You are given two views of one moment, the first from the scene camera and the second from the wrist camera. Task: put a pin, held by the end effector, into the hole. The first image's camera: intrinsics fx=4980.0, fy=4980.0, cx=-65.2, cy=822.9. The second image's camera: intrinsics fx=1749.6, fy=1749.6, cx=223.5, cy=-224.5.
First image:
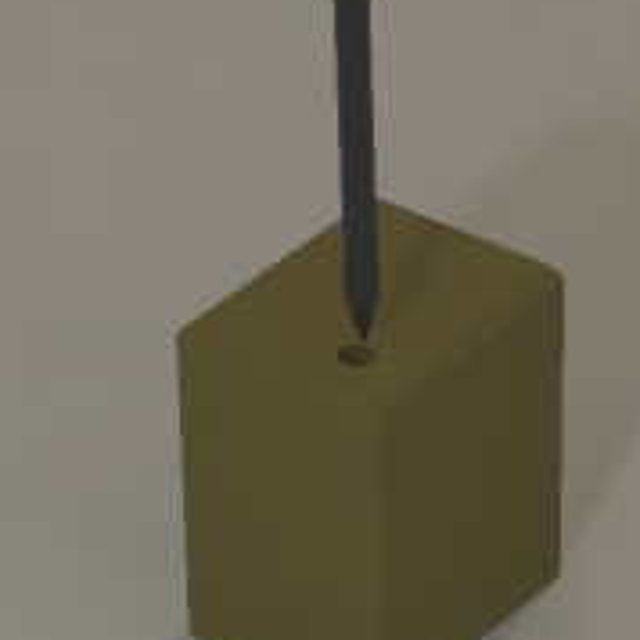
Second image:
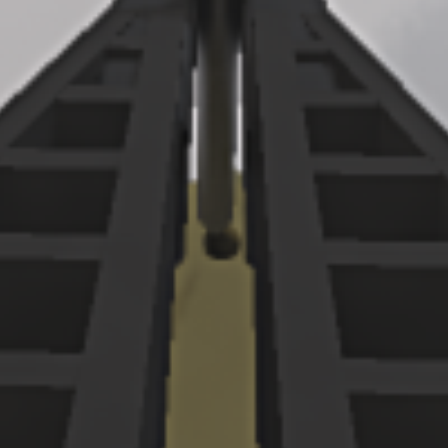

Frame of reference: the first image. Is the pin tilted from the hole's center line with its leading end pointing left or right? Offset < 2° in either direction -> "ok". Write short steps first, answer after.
Leading end at (363, 340)
30 mm back along its center line: (355, 118)
If it were straight, that would be at (360, 129)
The difference has a component of 4.5 px left
At about 8.38 px/mm, that's 4.5 / 8.38 = 0.5 mm
Its upper end leans asin(0.5 / 30) = 1° that way, so its leading end points right
=> ok
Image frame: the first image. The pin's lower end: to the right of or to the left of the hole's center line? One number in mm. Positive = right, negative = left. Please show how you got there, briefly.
Leading end at (363, 340), hole at (356, 355)
Gap along the axis ≈ 2.1 mm
Pushed straight in, it lands at (363, 355)
Its miss has a component of 6.9 px right
Scale that way ≈ 8.13 px/mm
Offset = 6.9 / 8.13 = 0.8 mm
=> 0.8
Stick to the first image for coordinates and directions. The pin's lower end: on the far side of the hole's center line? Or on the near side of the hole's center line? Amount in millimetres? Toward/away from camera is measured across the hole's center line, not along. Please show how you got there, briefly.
The first image: leading end at (363, 340), hole at (356, 355)
The second image: leading end at (215, 233), hole at (221, 242)
Let g be the gap along the axis, d the offset away from the first image's camera, and s the offset to the right in the first image
s ≈ 0.9 mm
In the first image it looks 1.8 mm out along the axis: 0.83 g + 0.55 d = 1.8
In the second image it looks 1.1 mm out along the axis: 0.43 g - 0.89 d + 0.13 s = 1.1
Solving: g = 2.2 mm, d = 0.0 mm
=> 0.0 mm
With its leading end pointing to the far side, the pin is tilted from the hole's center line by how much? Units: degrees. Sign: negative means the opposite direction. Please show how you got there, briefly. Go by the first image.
If it were straight, the pin would be seen about 57° from end-on
It's seen about 63° from end-on
Its upper end leans 63 - 57 = 6° to the far side, so its leading end points to the near side
=> -6
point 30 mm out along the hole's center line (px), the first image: (353, 145)
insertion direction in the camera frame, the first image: [0.07, 0.78, 0.62]
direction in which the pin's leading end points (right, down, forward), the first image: [0.08, 0.84, 0.54]
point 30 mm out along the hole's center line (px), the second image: (224, 120)
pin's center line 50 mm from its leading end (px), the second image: (218, 54)
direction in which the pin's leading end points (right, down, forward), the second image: [-0.01, 0.57, 0.82]
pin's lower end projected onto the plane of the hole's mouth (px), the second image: (215, 240)
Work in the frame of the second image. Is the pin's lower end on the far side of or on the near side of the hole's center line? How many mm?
far side, 0.2 mm
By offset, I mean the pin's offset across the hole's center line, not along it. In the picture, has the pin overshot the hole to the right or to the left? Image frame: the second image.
It has overshot to the left.
